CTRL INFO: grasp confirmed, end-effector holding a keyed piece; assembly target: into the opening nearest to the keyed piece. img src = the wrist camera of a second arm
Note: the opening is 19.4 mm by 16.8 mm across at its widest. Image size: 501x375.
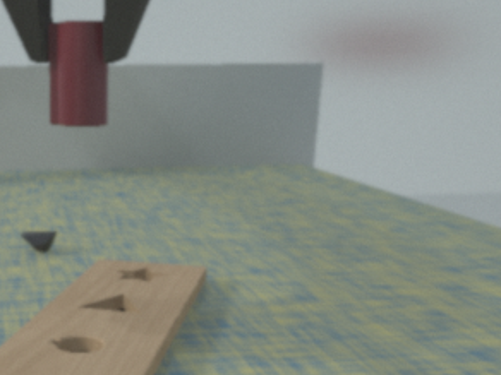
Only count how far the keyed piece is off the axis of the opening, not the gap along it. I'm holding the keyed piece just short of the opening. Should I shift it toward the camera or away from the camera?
I should shift it toward the camera.

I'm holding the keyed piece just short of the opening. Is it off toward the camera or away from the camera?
It's off away from the camera.

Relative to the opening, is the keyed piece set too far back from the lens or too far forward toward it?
Too far back from the lens, 4 mm.

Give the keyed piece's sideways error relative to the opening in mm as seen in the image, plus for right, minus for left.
+1 mm
